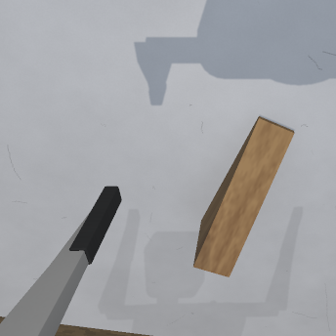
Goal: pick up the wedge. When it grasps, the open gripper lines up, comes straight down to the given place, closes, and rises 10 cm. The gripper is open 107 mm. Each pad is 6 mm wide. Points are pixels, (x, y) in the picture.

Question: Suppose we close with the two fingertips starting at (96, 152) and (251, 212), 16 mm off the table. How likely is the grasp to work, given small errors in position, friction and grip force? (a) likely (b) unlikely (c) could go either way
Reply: c
